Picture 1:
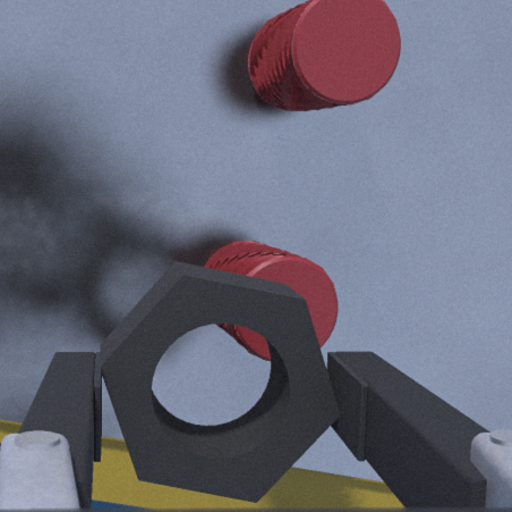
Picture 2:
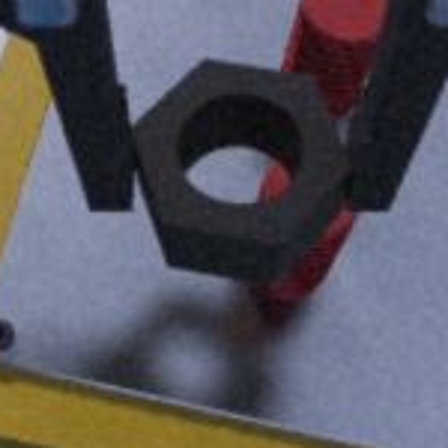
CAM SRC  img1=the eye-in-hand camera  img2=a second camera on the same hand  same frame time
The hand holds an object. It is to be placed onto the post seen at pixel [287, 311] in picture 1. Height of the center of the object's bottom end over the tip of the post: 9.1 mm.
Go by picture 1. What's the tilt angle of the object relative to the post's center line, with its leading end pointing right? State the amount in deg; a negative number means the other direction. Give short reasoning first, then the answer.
Leading end at (209, 365)
10 mm back along its center line: (215, 380)
If it were straight, that would be at (222, 379)
The difference has a component of 6.8 px left
At about 6.26 px/mm, that's 6.8 / 6.26 = 1.1 mm
Its tail end leans asin(1.1 / 10) = 6° that way, so its leading end points right
Final answer: 6
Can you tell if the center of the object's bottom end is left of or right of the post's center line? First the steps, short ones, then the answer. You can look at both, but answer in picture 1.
Leading end at (209, 365), post at (287, 311)
Gap along the axis ≈ 9.1 mm
Pushed straight on, it lands at (198, 354)
Its miss has a component of 87.9 px left
Scale that way ≈ 5.53 px/mm
Offset = 87.9 / 5.53 = 15.9 mm
Final answer: Left
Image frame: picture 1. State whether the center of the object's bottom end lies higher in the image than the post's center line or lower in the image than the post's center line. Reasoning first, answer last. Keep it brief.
Leading end at (209, 365), post at (287, 311)
Gap along the axis ≈ 9.1 mm
Pushed straight on, it lands at (198, 354)
Its miss has a component of 40.9 px down in the image
Scale that way ≈ 5.57 px/mm
Offset = 40.9 / 5.57 = 7.3 mm
Final answer: Lower
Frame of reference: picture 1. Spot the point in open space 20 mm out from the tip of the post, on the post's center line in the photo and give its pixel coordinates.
(324, 332)
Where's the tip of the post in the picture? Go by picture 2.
(313, 191)
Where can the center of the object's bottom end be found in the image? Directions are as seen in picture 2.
(237, 197)
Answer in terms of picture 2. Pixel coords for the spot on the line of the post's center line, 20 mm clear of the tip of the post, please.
(336, 134)
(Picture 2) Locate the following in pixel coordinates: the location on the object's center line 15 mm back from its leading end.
(239, 153)
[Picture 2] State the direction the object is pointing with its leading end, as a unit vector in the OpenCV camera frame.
[0.00, 0.39, 0.92]
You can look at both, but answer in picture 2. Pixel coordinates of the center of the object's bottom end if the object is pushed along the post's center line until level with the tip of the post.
(230, 221)
